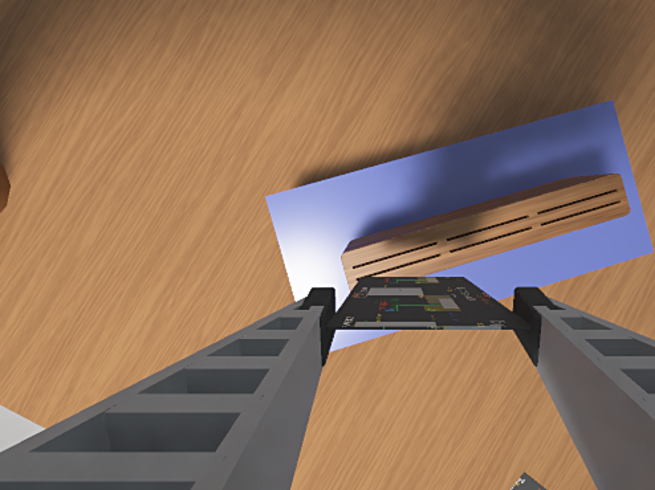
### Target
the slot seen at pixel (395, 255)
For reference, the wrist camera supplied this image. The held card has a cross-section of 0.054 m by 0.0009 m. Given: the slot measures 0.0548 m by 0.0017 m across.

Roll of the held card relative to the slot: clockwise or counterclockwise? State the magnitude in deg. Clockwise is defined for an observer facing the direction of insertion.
Clockwise, 16.0 degrees
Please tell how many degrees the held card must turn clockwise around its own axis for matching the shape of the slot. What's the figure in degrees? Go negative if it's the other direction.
-16.0
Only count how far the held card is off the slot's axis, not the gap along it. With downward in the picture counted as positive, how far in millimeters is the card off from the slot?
+5.9 mm
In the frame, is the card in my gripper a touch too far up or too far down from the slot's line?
down
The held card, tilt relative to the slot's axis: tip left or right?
Right
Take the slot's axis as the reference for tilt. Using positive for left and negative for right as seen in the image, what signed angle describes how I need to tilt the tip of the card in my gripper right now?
3.2°
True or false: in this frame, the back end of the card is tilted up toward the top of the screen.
True
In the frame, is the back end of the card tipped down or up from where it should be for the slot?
up
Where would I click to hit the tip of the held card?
[412, 277]
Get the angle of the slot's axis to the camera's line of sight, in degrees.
11.2 degrees
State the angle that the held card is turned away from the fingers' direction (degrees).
16.2 degrees
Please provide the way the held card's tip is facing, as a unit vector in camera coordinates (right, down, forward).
[0.00, 0.10, 1.00]
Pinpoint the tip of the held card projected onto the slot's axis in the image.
[398, 266]
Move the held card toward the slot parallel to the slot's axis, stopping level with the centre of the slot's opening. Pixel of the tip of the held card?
[407, 264]
